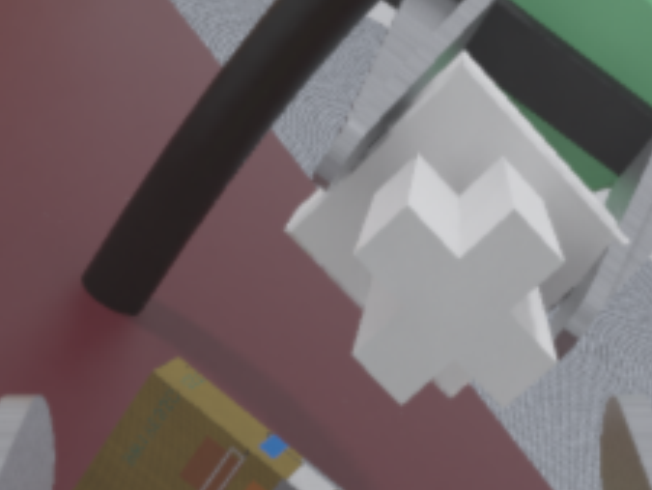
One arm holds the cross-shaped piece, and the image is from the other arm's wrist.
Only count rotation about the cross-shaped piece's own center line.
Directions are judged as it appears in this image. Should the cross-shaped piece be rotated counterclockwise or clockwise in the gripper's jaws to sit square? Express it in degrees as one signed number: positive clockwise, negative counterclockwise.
-12

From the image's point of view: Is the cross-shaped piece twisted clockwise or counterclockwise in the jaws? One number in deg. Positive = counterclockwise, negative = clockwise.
-12
